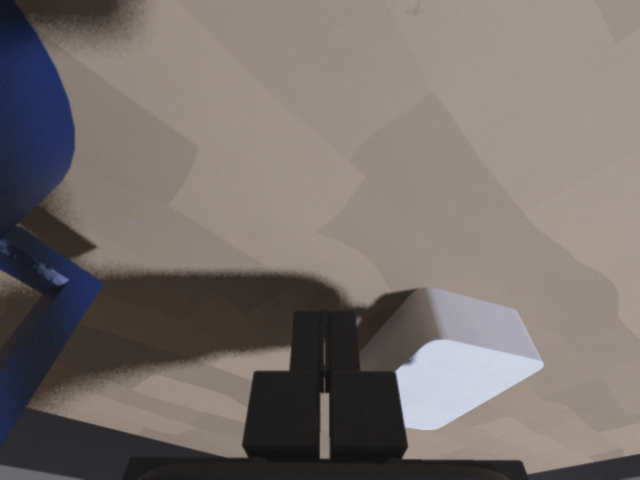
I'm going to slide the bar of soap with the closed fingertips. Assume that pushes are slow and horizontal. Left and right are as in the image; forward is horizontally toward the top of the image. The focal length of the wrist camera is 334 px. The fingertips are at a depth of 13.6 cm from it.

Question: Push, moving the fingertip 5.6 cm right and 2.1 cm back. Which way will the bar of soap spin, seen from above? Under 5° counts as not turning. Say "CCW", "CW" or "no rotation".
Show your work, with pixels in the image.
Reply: The push goes from [324, 321] to [449, 349].
In the image, it goes mostly right.
The center of mass is at [427, 368].
The push's line passes above the center of mass.
Pushing right, above the center of mass, turns it clockwise.
Answer: CW
